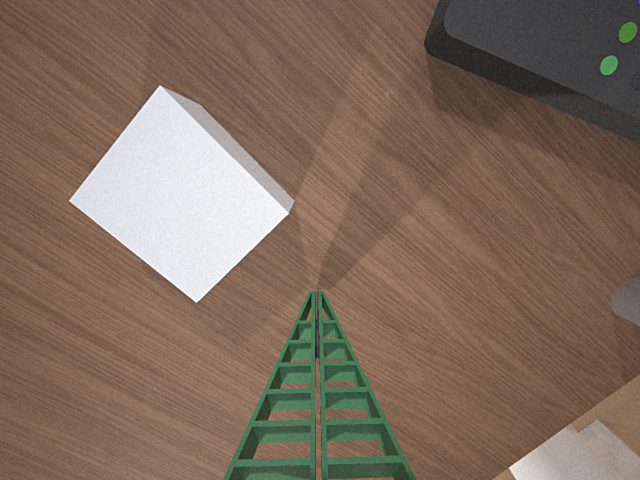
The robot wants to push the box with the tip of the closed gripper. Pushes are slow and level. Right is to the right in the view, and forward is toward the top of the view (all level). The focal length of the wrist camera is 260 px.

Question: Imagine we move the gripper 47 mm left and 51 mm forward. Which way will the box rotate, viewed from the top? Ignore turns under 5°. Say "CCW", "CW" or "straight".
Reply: straight

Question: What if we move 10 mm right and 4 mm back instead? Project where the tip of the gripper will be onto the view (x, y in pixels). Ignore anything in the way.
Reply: (334, 303)

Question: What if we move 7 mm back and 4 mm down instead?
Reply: (316, 305)

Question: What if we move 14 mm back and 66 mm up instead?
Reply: (318, 428)
